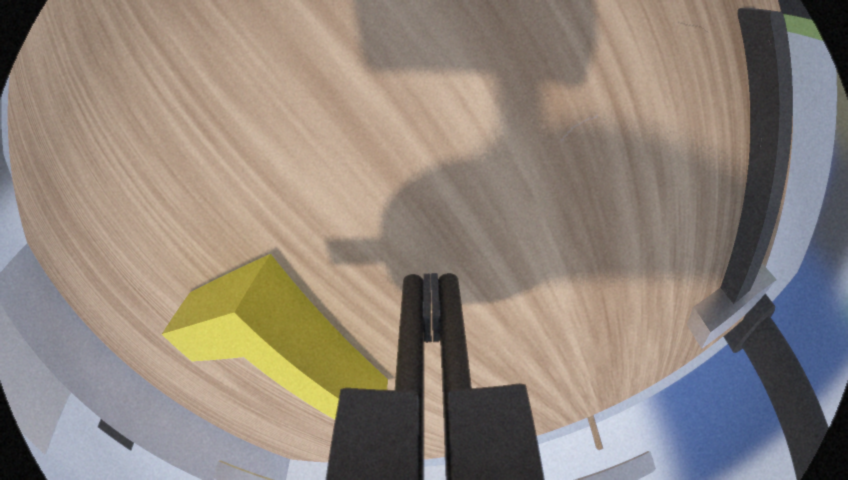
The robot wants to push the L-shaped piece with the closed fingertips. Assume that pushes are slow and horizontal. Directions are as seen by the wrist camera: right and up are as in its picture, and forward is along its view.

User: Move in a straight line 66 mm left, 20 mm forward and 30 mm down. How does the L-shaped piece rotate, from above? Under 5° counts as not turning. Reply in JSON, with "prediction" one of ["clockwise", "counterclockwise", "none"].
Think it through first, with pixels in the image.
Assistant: The push goes from [430, 286] to [290, 336].
In the image, it goes mostly left.
The center of mass is at [276, 348]. Projected to the push's height, it's at [279, 339].
The push's line passes through the center of mass.
Pushing left, through the center of mass, slides it with almost no turn.
Answer: {"prediction": "none"}

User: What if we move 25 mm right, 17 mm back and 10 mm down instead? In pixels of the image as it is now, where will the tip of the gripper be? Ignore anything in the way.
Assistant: [514, 324]

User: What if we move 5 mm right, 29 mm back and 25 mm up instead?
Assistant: [454, 206]
